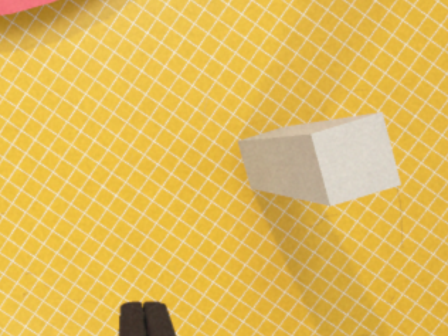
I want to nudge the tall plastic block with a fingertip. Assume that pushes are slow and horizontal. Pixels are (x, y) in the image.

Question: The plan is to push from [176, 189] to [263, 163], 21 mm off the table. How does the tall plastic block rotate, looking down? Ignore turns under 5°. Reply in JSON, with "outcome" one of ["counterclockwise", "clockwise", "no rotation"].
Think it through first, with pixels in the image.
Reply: In the image, it goes mostly right.
The center of mass is at [302, 158]. Projected to the push's height, it's at [279, 158].
The push's line passes through the center of mass.
Pushing right, through the center of mass, slides it with almost no turn.
Answer: {"outcome": "no rotation"}
